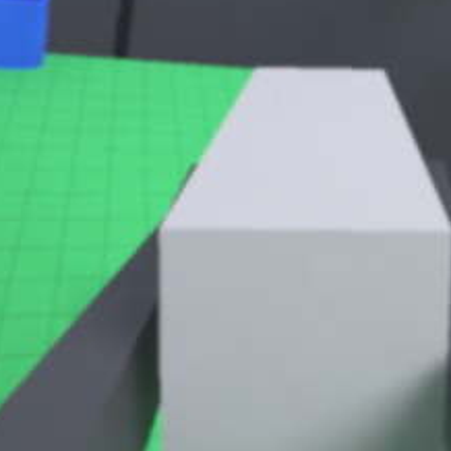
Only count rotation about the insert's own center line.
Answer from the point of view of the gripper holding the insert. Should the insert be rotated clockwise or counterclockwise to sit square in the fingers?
counterclockwise
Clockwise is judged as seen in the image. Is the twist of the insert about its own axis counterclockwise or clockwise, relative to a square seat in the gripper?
clockwise
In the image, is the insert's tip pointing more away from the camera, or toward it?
away
